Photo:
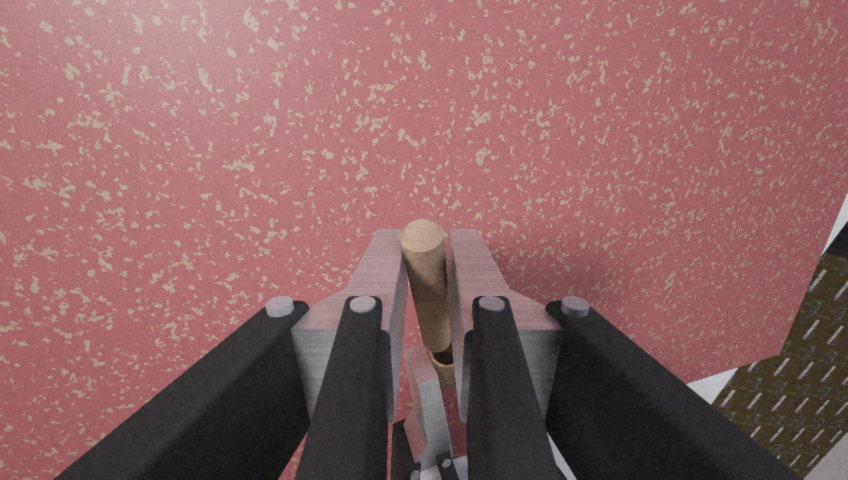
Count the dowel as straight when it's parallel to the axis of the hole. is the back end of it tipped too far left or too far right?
left
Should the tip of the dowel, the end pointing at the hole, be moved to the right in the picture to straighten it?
No
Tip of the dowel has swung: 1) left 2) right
2
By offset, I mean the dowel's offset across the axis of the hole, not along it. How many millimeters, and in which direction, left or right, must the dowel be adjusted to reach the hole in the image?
4 mm, right
